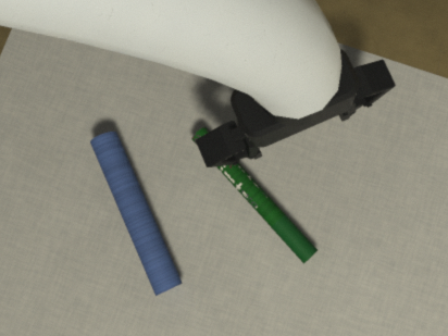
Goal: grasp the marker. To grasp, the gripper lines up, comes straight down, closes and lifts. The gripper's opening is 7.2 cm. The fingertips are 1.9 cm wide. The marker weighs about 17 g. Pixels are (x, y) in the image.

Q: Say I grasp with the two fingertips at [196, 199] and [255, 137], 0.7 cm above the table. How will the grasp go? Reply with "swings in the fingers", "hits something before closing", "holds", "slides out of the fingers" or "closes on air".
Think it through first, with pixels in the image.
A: Way in: clear.
The fingers overlap it by 0.9 cm from their tips.
Width at the pads: 1.6 cm
Once gripped, the pads press on it head-on.
Weight: about 17 g
Center of mass: [254, 194], 3.3 cm horizontally from the middle of where it's gripped
The pads can hold that.
Answer: holds
